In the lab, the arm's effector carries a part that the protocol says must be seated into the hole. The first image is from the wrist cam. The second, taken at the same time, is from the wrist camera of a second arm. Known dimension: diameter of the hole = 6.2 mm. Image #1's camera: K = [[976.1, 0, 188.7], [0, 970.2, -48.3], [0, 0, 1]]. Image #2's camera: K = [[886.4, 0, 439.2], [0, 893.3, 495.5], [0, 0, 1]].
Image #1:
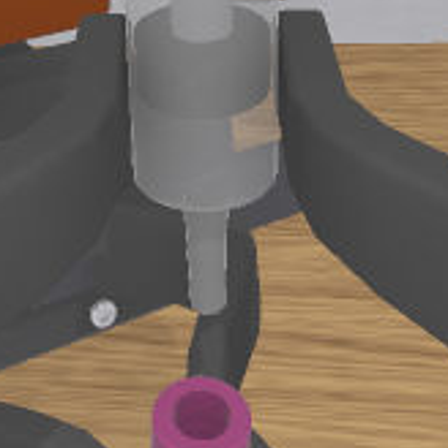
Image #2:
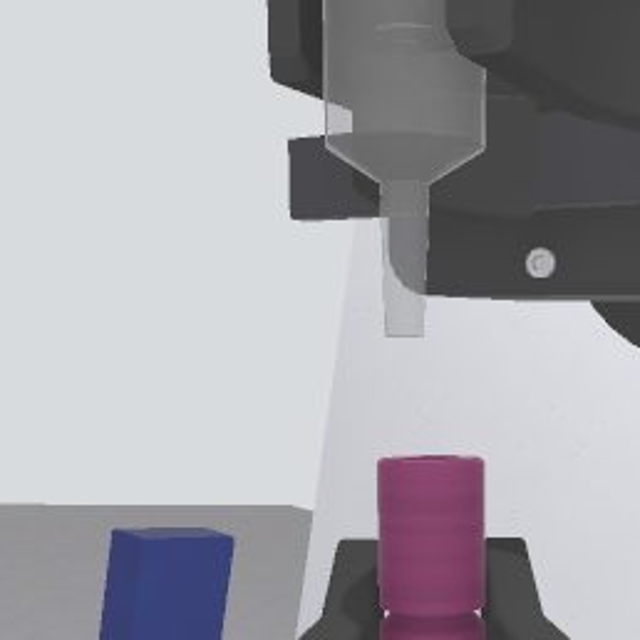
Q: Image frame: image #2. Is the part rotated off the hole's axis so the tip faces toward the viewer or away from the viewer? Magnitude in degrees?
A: 6 deg away
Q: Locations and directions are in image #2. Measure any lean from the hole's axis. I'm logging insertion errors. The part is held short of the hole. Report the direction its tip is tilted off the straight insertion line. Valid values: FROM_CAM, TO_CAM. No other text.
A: FROM_CAM
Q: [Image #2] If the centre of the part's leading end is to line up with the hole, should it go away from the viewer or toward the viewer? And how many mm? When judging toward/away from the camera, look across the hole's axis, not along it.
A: 4 mm away
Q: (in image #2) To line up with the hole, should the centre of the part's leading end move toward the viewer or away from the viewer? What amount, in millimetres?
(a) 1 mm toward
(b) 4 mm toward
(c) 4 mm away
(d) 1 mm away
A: c
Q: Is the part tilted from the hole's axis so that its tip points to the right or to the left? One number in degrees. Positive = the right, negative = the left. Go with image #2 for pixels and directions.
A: -1
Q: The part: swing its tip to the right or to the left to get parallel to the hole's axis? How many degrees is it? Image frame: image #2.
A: 1 deg right
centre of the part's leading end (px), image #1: (208, 302)
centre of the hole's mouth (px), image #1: (201, 414)
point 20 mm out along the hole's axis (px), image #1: (211, 271)
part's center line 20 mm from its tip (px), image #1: (204, 138)
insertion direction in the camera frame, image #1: [-0.04, 0.90, 0.43]
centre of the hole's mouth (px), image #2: (430, 457)
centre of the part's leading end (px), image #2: (404, 336)
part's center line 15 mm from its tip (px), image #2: (404, 165)
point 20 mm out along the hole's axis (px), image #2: (428, 248)
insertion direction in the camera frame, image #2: [0.01, 1.00, 0.10]
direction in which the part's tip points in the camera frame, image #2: [-0.01, 0.98, 0.20]
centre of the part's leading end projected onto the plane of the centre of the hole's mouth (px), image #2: (405, 460)
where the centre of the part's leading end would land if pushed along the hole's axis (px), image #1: (203, 379)
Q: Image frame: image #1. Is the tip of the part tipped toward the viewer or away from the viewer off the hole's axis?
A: toward
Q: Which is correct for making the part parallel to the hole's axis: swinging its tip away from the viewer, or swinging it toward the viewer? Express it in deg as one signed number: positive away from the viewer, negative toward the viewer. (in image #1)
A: 4
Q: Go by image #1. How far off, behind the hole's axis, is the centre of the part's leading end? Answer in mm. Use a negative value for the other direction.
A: 5
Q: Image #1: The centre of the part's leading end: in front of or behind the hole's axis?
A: behind
